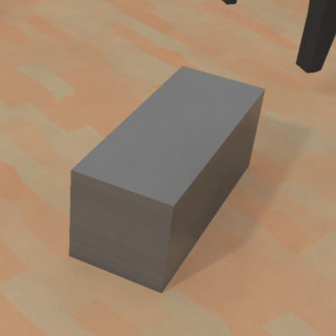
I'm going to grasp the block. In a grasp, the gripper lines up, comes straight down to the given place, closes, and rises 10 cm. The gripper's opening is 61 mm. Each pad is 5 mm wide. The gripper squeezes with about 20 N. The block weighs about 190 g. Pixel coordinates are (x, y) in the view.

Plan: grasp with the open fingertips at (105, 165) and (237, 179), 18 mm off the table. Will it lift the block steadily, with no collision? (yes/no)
yes
